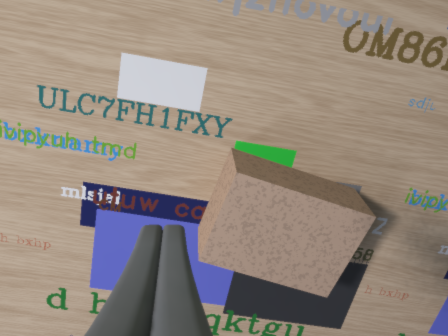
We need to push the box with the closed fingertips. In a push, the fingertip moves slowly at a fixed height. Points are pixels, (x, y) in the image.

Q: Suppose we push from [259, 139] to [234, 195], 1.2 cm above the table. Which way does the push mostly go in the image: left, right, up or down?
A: down

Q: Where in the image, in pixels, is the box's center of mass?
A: [279, 223]

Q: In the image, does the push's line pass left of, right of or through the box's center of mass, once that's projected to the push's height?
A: Left of it

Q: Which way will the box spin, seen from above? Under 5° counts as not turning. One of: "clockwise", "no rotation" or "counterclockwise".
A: counterclockwise
